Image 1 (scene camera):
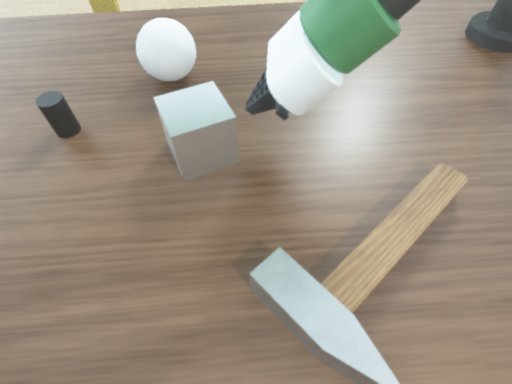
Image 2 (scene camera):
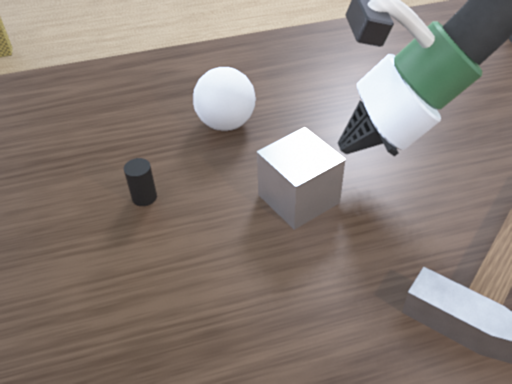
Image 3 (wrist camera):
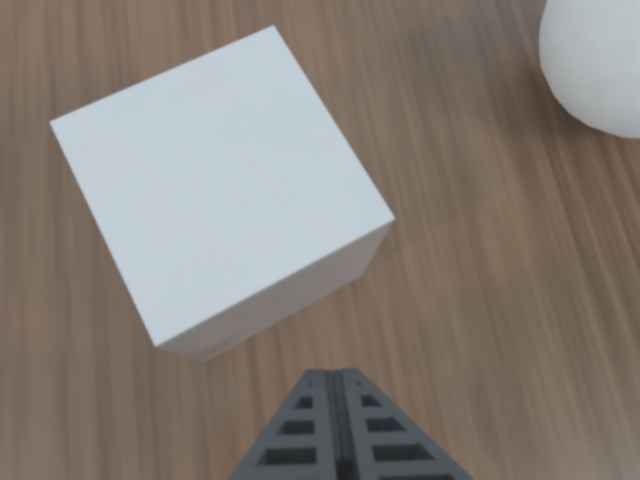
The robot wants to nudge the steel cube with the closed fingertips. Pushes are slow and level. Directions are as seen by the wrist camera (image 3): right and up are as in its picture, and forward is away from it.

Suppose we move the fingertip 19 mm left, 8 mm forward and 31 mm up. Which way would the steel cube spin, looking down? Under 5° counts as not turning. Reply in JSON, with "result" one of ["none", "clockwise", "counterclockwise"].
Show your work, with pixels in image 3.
The push goes from (331, 383) to (263, 261).
In image 3, it goes mostly up.
The center of mass is at (234, 212). Projected to the push's height, it's at (230, 201).
The push's line passes through the center of mass.
Pushing up, through the center of mass, slides it with almost no turn.
Answer: {"result": "none"}

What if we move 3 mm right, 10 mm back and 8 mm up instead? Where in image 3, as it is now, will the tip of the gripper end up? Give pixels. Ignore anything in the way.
(343, 363)

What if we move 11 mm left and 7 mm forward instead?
(292, 375)
